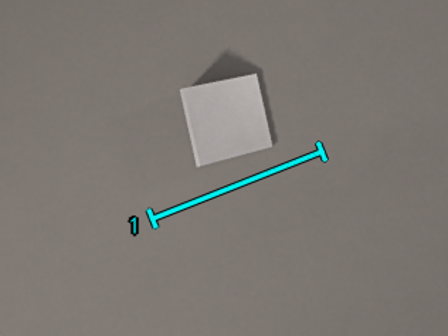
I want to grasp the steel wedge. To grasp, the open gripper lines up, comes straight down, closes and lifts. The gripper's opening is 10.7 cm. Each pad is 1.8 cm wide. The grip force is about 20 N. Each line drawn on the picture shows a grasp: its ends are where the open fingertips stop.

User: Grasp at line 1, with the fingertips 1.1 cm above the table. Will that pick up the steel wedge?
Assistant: No
